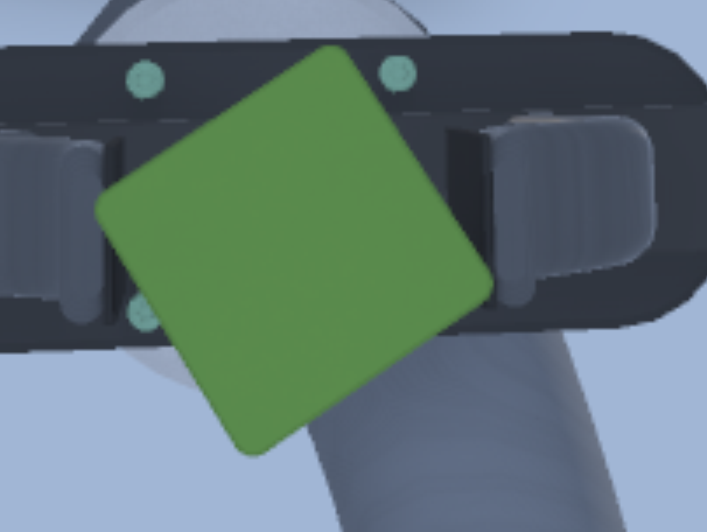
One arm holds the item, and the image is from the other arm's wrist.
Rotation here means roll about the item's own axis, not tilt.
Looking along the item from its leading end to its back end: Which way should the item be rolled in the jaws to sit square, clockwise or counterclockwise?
Clockwise
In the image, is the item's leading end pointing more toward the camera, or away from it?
Toward
